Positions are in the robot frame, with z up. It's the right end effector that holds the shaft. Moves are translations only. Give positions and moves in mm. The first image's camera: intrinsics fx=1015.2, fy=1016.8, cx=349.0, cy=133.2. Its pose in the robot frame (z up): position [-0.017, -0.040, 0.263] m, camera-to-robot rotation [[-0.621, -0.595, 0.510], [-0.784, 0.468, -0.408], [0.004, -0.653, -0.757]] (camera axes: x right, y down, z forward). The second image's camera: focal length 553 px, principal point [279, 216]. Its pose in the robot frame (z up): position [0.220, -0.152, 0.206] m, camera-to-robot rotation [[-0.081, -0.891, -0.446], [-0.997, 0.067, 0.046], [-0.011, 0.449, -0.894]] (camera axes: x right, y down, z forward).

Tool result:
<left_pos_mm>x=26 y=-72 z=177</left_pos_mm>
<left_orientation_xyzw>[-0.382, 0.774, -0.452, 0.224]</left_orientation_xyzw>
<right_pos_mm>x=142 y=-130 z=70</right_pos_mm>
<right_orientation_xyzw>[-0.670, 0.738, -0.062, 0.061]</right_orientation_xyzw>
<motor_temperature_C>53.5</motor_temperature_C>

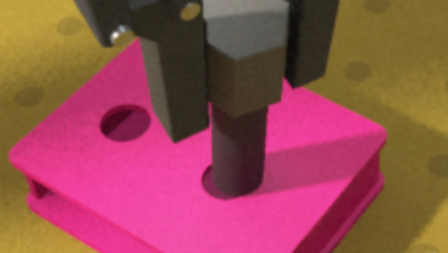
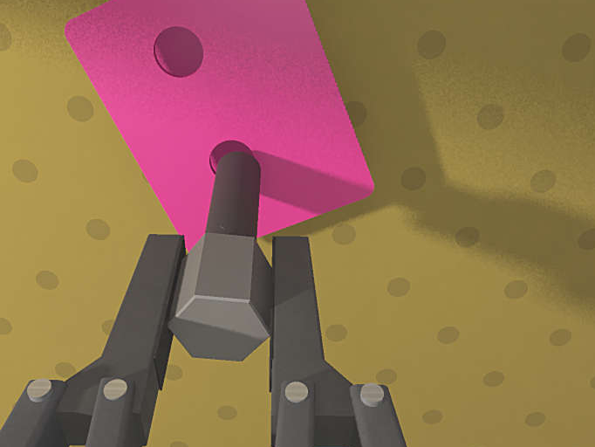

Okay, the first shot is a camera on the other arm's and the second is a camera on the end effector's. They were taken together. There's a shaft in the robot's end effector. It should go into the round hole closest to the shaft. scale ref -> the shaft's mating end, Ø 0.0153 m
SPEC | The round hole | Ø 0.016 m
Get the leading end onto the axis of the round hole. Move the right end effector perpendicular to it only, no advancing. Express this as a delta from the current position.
x=2 y=2 z=0

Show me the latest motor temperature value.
53.5 C
